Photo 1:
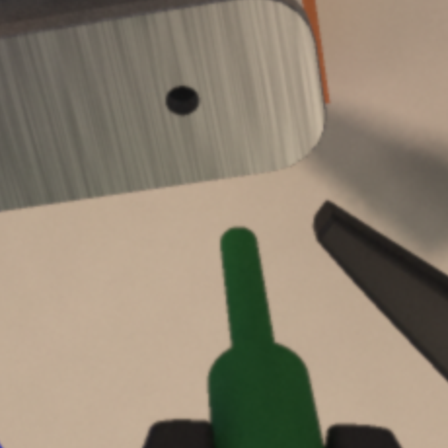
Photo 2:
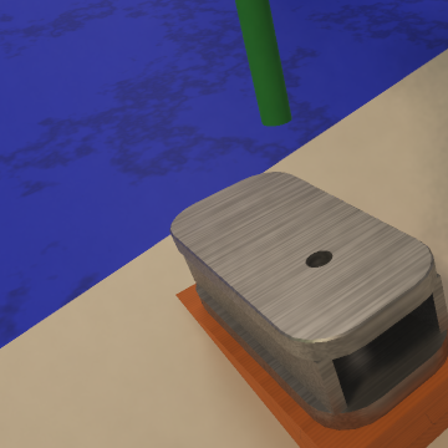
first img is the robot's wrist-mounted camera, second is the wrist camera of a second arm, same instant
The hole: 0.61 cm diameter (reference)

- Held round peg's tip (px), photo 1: [238, 242]
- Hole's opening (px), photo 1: [182, 100]
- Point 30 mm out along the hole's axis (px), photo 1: [187, 206]
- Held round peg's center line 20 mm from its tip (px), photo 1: [252, 337]
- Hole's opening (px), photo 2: [319, 258]
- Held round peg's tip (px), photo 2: [277, 120]
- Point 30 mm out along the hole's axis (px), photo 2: [281, 136]
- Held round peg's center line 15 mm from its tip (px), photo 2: [259, 37]
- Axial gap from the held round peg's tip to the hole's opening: 36.1 mm
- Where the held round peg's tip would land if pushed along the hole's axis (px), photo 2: [325, 277]
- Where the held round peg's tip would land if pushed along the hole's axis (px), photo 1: [222, 108]
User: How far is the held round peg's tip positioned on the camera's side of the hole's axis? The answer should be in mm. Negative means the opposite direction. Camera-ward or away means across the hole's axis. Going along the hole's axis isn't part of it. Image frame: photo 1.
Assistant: -2.1
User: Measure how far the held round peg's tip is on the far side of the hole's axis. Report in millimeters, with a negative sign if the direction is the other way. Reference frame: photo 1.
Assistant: +2.1
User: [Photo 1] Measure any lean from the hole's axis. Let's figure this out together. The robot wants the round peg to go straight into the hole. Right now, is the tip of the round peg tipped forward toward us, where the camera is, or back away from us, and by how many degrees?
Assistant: Back away from us, 5 degrees.
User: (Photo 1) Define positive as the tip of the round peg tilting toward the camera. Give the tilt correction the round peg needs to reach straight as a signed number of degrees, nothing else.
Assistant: 5
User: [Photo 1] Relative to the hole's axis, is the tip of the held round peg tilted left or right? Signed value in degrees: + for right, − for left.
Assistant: -1
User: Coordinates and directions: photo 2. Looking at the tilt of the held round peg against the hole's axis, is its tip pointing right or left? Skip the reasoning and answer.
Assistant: Left
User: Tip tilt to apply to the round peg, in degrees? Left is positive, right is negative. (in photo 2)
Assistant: -5°
